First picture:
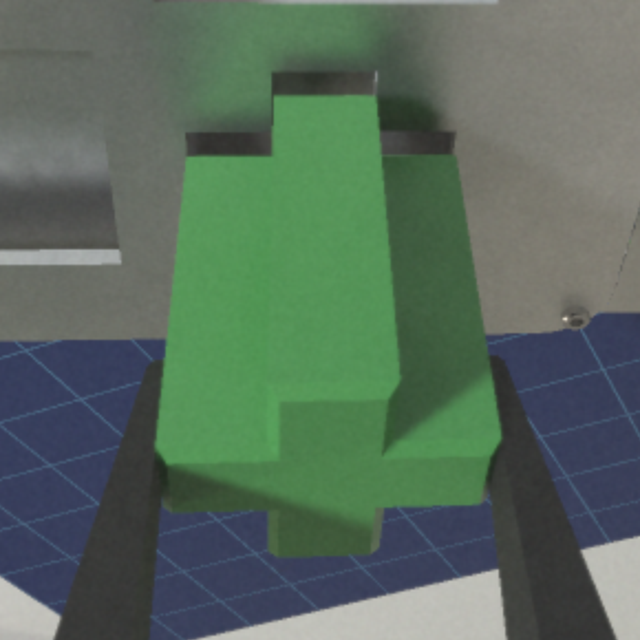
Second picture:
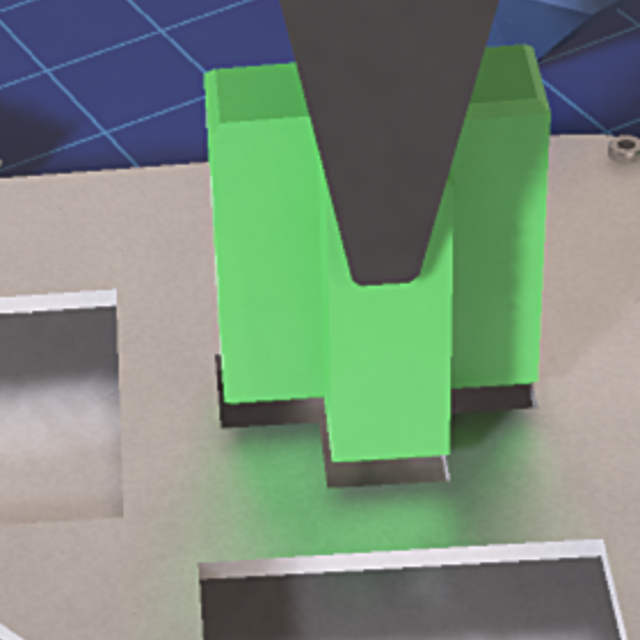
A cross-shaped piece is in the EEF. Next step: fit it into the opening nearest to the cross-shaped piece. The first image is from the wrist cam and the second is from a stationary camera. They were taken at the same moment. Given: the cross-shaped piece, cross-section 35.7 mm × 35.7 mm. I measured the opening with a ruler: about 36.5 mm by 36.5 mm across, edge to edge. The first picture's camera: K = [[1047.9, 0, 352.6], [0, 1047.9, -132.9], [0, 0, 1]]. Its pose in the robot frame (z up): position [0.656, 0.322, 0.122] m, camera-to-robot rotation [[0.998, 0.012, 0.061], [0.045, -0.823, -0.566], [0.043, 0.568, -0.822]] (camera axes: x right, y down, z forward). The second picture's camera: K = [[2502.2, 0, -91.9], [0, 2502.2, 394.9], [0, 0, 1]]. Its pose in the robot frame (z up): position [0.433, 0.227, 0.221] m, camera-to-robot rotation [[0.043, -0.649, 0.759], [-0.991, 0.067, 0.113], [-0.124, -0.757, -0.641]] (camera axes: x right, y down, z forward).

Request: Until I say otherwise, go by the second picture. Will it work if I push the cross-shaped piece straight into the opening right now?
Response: Yes. It's lined up and straight, so slide it straight in.
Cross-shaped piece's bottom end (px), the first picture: (321, 180)
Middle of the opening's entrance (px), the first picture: (320, 165)
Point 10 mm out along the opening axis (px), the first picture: (321, 226)
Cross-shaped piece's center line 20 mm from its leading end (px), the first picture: (324, 315)
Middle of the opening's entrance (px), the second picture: (372, 380)
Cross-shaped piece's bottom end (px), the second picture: (374, 364)
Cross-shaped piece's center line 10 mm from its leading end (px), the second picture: (374, 298)
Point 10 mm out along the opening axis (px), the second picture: (372, 314)
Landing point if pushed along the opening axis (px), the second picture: (375, 380)
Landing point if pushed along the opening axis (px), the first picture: (320, 166)
